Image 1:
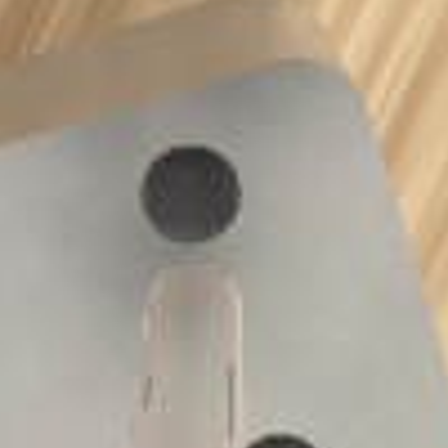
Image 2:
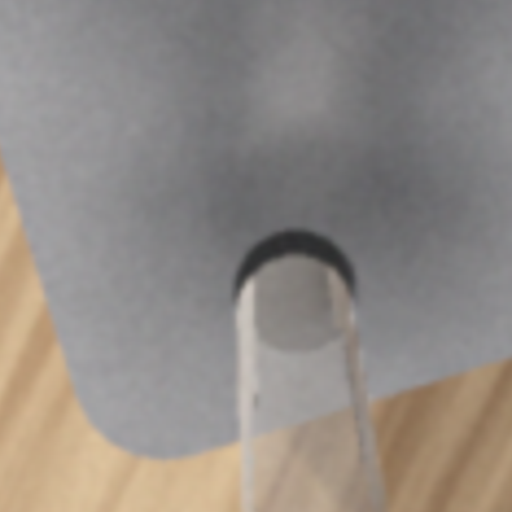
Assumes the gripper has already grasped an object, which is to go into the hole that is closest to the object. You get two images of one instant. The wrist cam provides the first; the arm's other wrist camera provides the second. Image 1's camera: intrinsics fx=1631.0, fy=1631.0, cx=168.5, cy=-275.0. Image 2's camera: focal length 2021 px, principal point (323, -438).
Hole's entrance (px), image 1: (191, 194)
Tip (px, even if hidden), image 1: (194, 301)
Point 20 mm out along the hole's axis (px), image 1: (195, 258)
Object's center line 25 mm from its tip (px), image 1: (187, 417)
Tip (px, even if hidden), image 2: (294, 309)
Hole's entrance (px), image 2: (295, 291)
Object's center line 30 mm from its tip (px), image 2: (313, 493)
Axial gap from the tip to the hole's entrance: 17.2 mm
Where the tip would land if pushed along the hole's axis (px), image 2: (296, 232)
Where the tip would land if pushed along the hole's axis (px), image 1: (190, 242)

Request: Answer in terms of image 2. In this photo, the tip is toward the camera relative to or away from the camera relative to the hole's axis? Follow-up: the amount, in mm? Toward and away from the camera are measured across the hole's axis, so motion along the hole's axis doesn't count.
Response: Toward, 5.0 mm

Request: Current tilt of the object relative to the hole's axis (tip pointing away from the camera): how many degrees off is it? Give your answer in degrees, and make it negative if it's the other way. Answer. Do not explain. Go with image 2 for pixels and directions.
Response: 0

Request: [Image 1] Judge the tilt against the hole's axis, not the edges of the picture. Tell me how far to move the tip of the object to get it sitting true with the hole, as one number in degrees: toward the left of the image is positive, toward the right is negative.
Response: 3°

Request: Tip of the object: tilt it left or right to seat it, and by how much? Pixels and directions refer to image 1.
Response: Left by 3°
